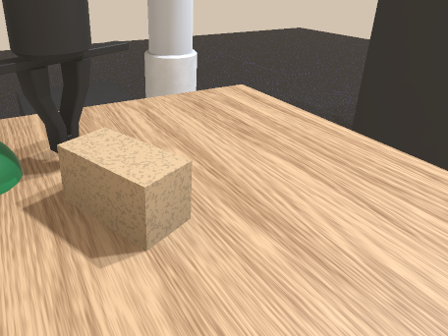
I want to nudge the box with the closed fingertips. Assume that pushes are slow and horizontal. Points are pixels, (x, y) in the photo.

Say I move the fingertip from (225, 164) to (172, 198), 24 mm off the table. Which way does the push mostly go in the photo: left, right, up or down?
left

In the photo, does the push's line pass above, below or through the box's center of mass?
Below it

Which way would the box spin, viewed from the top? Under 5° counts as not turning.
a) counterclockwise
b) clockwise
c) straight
b
